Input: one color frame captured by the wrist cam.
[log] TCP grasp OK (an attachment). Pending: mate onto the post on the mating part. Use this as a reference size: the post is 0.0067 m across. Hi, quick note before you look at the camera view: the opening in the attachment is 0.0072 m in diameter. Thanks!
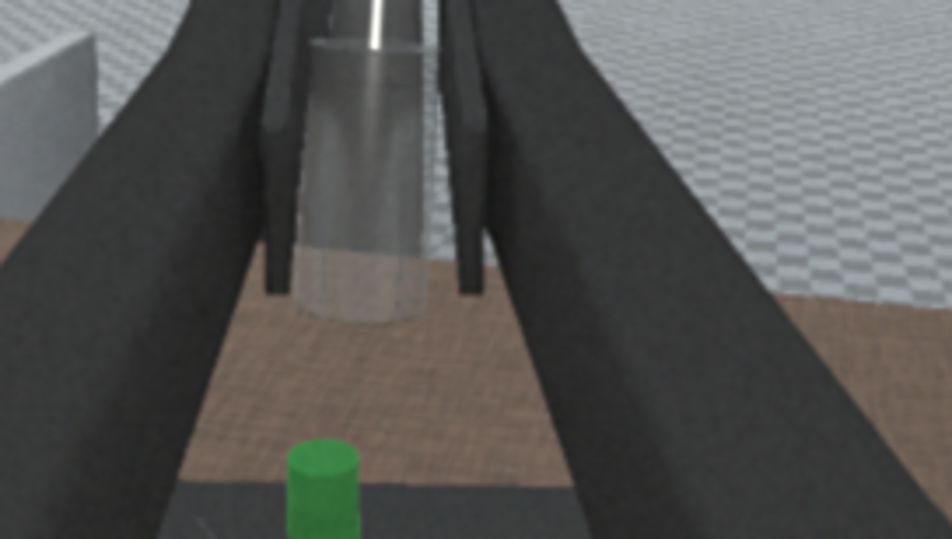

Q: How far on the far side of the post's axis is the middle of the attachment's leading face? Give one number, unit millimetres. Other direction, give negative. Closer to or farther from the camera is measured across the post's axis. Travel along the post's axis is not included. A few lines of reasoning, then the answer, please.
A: Leading end at (359, 305), post at (323, 457)
Gap along the axis ≈ 13.3 mm
Pushed straight on, it lands at (359, 438)
Its miss has a component of 17.7 px away from the camera
Scale that way ≈ 5.52 px/mm
Offset = 17.7 / 5.52 = 3.2 mm
Answer: 3.2

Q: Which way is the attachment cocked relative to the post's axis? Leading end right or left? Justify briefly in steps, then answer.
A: Leading end at (359, 305)
20 mm back along its center line: (372, 90)
If it were straight, that would be at (359, 97)
The difference has a component of 13.7 px right
At about 10.91 px/mm, that's 13.7 / 10.91 = 1.3 mm
Its top leans asin(1.3 / 20) = 4° that way, so its leading end points left
Answer: Left

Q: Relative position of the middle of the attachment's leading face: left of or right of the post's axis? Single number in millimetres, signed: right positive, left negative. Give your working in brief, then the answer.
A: Leading end at (359, 305), post at (323, 457)
Gap along the axis ≈ 13.3 mm
Pushed straight on, it lands at (359, 438)
Its miss has a component of 36.5 px right
Scale that way ≈ 10.74 px/mm
Offset = 36.5 / 10.74 = 3.4 mm
Answer: 3.4

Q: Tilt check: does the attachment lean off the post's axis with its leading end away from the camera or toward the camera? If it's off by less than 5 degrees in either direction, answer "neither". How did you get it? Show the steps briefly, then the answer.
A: If it were straight, the attachment would be seen about 66° from end-on
It's seen about 75° from end-on
Its top leans 75 - 66 = 9° away from the camera, so its leading end points toward the camera
Answer: Toward

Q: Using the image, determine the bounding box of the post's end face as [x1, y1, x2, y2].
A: [287, 438, 359, 476]

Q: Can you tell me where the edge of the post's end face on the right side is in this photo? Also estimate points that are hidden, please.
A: (359, 456)

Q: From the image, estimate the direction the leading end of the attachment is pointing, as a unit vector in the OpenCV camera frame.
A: [-0.06, 1.00, 0.01]

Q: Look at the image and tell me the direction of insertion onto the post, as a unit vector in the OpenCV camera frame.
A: [0.00, 0.99, 0.16]

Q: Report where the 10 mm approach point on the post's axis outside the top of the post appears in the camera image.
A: (322, 354)

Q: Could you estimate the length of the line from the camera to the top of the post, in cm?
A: 14.7 cm
